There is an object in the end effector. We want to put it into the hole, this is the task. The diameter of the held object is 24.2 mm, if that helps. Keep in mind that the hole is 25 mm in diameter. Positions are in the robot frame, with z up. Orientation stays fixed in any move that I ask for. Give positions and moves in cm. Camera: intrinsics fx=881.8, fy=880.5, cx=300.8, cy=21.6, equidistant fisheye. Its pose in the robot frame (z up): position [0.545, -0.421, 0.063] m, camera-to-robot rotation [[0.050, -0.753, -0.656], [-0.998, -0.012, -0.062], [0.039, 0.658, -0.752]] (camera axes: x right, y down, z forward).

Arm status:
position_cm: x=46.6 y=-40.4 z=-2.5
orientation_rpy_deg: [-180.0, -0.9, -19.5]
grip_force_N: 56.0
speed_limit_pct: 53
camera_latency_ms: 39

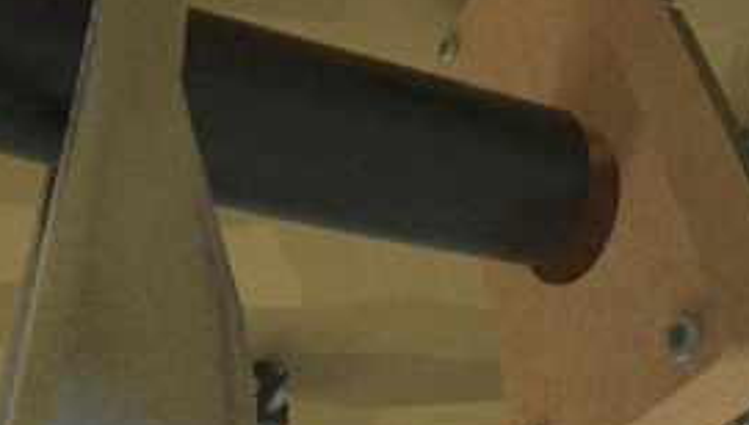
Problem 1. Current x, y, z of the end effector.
x=46.6 y=-40.4 z=-2.5
